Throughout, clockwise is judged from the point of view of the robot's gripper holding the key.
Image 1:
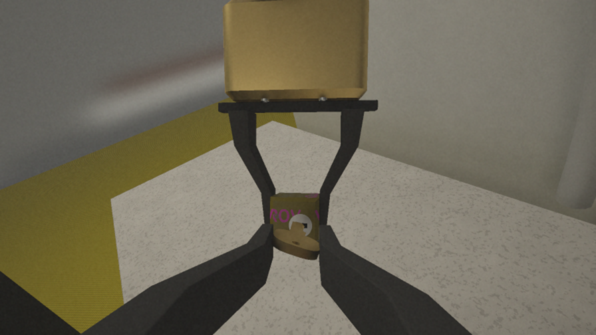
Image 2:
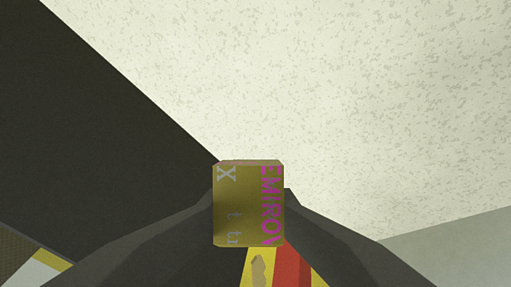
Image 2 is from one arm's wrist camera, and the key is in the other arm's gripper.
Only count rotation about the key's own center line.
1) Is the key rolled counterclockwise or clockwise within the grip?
clockwise
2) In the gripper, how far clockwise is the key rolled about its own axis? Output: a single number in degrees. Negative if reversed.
17
